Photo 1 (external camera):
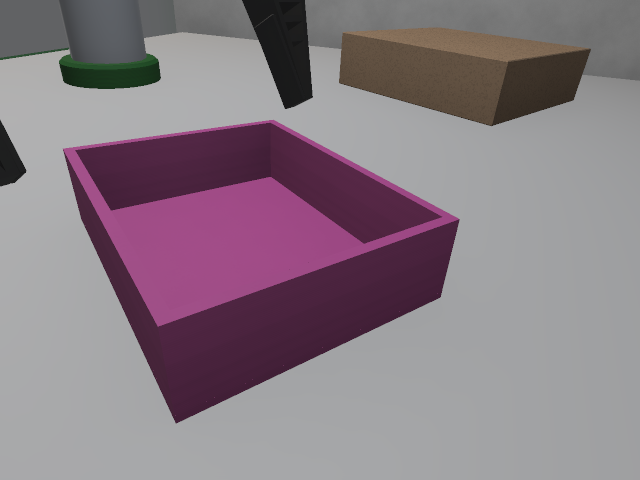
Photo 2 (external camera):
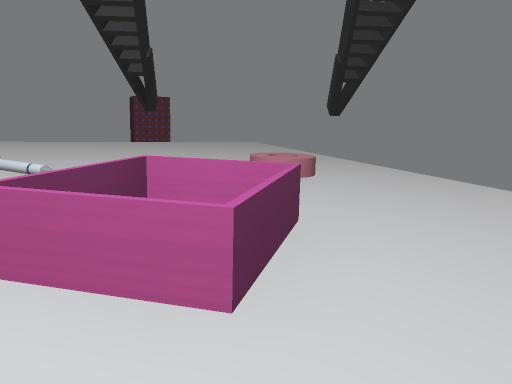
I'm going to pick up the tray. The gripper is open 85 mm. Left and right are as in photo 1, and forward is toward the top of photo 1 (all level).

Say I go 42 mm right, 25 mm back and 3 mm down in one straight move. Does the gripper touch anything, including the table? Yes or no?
No
